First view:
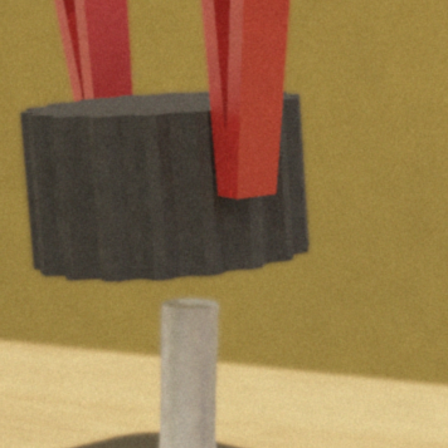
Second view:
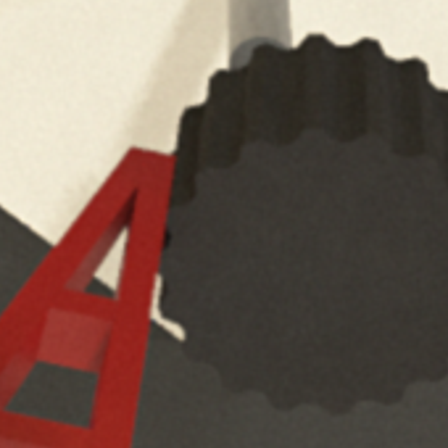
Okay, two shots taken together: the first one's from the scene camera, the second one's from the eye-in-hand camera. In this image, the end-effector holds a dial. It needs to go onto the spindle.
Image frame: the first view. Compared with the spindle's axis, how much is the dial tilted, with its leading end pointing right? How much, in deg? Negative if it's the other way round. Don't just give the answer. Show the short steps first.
Leading end at (173, 256)
10 mm back along its center line: (167, 176)
If it were straight, that would be at (175, 176)
The difference has a component of 7.2 px left
At about 8.32 px/mm, that's 7.2 / 8.32 = 0.9 mm
Its tail end leans asin(0.9 / 10) = 5° that way, so its leading end points right
Answer: 5

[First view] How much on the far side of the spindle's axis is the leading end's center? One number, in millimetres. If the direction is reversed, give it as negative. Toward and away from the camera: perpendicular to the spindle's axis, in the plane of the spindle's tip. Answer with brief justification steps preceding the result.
The first view: leading end at (173, 256), spindle at (189, 303)
The second view: leading end at (327, 172), spindle at (261, 67)
Let g be the gap along the axis, d the offset away from the first view's camera, and s the offset to the right in the first view
s ≈ -2.1 mm
In the first view it looks 5.8 mm out along the axis: 0.98 g + 0.18 d = 5.8
In the second view it looks 6.6 mm across the axis (right is positive): -0.74 d + 0.67 s = 6.6
Solving: g = 7.9 mm, d = -10.8 mm
Answer: -10.8

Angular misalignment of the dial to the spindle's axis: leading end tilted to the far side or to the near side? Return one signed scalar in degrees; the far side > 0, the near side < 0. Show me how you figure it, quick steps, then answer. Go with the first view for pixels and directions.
Leading end at (173, 256)
10 mm back along its center line: (167, 176)
If it were straight, that would be at (175, 176)
The difference has a component of 0.0 px to the near side
At about 0.94 px/mm, that's 0.0 / 0.94 = 0.0 mm
Its tail end leans asin(0.0 / 10) = 0° that way
Answer: 0

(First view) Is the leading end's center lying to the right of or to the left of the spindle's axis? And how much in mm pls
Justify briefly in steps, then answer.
Leading end at (173, 256), spindle at (189, 303)
Gap along the axis ≈ 8.0 mm
Pushed straight on, it lands at (172, 319)
Its miss has a component of 16.7 px left
Scale that way ≈ 8.02 px/mm
Offset = 16.7 / 8.02 = 2.1 mm
Answer: left, 2.1 mm
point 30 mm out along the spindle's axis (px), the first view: (193, 73)
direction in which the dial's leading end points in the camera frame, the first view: [0.04, 0.99, 0.15]
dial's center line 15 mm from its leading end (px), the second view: (326, 254)
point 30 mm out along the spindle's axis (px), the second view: (265, 204)
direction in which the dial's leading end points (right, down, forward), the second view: [0.00, -0.45, 0.89]
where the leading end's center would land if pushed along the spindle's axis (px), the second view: (323, 137)

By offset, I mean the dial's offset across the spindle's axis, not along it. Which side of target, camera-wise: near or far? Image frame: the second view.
Far.
